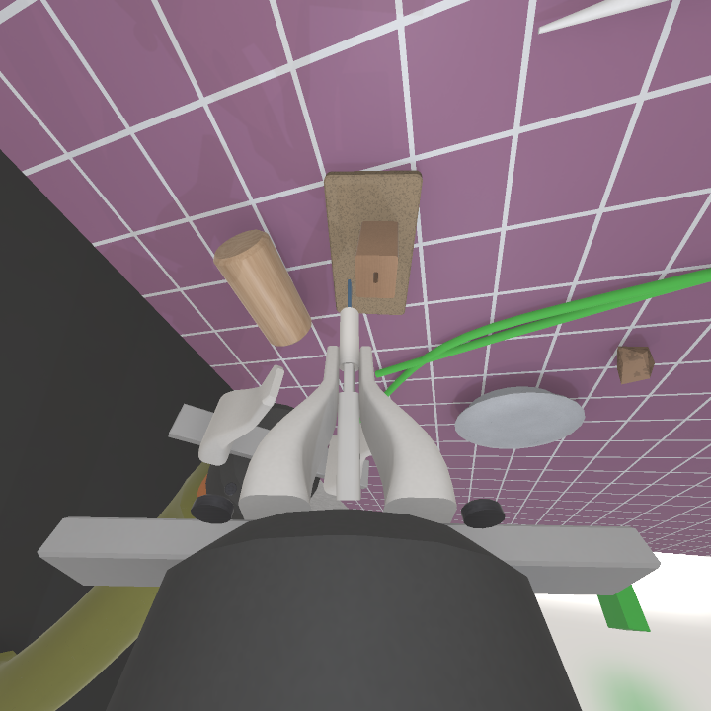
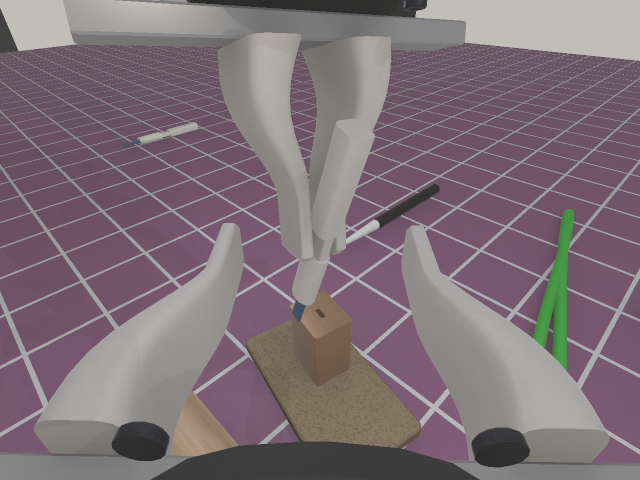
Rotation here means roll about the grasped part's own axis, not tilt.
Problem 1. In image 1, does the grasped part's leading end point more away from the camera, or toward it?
away
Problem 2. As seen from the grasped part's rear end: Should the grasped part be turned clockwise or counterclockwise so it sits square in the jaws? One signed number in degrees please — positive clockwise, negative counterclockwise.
+5
